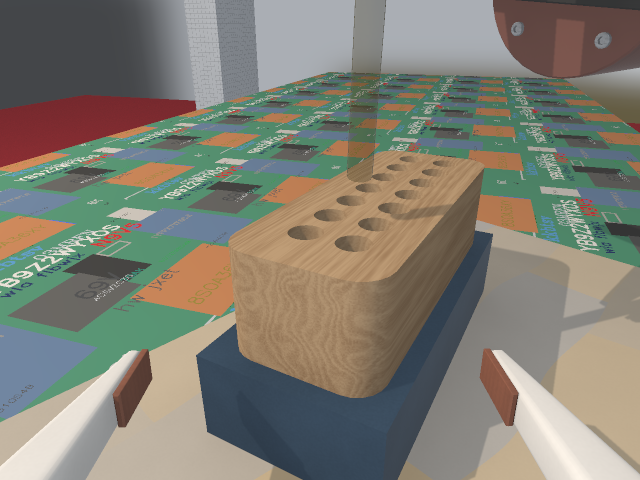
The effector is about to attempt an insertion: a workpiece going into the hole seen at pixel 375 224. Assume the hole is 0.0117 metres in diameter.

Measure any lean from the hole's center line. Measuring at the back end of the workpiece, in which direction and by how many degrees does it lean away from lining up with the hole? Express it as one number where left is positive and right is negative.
-2°
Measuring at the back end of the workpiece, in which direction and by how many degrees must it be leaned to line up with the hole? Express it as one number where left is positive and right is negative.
+2°
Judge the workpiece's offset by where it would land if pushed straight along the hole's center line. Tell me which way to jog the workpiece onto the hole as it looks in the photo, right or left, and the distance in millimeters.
Right, 6 millimeters
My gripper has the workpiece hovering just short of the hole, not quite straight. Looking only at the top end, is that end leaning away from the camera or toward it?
Toward the camera.
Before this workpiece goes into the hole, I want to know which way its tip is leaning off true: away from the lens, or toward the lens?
Away from the lens
